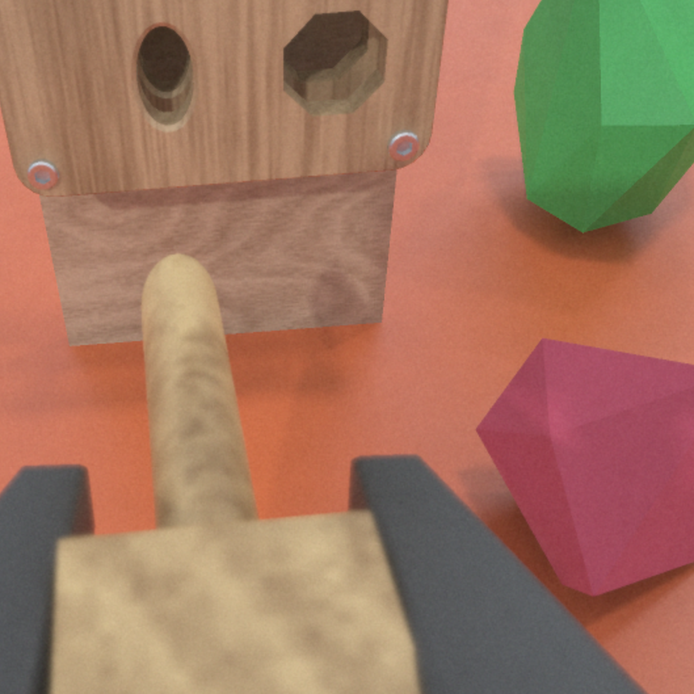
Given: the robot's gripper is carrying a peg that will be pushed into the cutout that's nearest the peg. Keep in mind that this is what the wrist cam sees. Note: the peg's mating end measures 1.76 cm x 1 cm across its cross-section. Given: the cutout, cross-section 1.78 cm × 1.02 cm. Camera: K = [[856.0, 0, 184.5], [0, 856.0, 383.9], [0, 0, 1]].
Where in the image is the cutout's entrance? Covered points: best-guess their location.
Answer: (165, 79)
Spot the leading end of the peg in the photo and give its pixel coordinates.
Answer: (180, 312)
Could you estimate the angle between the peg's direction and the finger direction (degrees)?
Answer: 12 degrees
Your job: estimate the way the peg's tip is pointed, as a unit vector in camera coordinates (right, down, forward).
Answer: [-0.08, -0.65, 0.76]
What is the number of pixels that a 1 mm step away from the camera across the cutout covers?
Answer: 5.6
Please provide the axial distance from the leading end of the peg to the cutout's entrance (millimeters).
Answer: 60.3 mm
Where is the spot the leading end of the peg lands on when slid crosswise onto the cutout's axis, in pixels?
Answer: (172, 264)
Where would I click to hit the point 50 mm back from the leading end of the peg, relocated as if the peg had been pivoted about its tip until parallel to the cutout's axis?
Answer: (196, 658)
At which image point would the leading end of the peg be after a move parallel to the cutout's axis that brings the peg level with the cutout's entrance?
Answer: (170, 118)
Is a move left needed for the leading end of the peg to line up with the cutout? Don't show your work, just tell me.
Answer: Yes
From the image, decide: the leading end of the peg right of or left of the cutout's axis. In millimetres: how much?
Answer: Right, 0.7 mm
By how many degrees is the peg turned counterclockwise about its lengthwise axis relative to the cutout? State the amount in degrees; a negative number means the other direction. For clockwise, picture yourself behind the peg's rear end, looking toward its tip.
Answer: -1
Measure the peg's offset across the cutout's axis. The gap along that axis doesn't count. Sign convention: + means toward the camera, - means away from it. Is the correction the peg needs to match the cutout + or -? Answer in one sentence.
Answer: The correction is +.
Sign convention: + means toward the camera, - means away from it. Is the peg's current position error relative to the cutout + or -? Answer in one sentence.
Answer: The error is -.
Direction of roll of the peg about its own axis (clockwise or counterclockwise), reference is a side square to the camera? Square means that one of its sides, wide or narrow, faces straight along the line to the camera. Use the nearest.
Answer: Clockwise
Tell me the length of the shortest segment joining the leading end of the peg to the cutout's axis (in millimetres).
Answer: 7.3 mm
